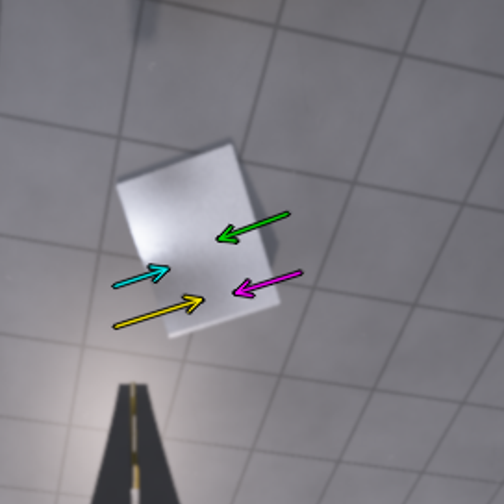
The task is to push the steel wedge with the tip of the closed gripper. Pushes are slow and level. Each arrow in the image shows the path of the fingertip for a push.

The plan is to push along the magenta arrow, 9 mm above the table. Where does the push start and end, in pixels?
From (300, 272) to (236, 293)

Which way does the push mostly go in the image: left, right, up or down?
left

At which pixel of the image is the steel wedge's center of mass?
(203, 259)

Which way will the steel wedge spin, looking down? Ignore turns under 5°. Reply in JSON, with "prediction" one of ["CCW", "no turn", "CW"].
{"prediction": "CW"}
